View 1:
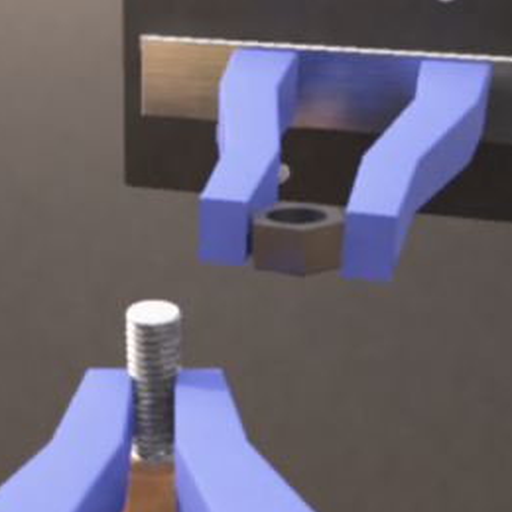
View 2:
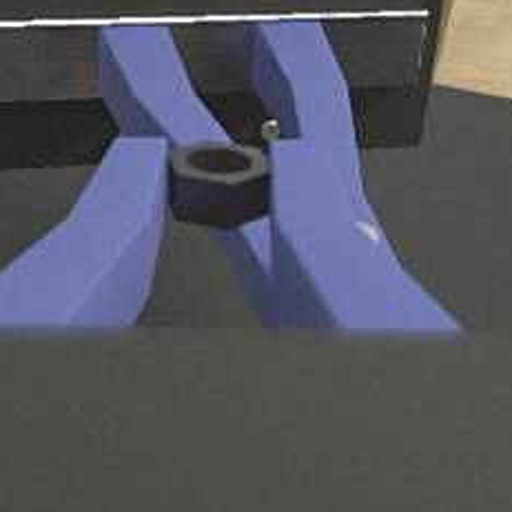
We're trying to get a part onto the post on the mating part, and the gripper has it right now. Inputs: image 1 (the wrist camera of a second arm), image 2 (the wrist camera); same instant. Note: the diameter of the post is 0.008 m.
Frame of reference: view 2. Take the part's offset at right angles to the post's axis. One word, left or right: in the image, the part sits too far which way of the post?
left
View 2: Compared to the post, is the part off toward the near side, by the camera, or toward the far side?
Toward the near side, 9.3 mm.
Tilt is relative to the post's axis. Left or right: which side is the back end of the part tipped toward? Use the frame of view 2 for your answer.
Right
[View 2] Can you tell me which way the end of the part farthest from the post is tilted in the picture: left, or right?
Right
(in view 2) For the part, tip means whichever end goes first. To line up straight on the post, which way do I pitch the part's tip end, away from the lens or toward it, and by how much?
Toward the lens, 2.5°
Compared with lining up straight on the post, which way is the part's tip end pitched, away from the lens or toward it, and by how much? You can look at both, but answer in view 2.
Away from the lens, 2.5°
